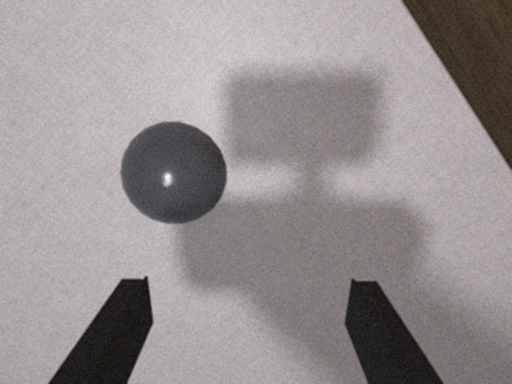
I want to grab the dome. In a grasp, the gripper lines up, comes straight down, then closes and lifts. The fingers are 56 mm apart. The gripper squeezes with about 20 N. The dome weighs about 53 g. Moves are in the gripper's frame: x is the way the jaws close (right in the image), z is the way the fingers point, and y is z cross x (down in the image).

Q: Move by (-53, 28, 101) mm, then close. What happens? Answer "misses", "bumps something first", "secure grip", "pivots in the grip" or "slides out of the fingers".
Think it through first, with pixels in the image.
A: Open fingertips: (125, 226) and (212, 227)
Their height above the table: 22 mm
Way in: clear.
The fingers overlap it by 5 mm from their tips.
They meet a corner or a slope.
That's too steep for friction to hold.
Answer: slides out of the fingers

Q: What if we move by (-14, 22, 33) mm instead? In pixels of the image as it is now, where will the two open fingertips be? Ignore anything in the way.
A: (149, 288) and (283, 290)

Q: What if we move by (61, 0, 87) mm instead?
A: (309, 196) and (406, 198)
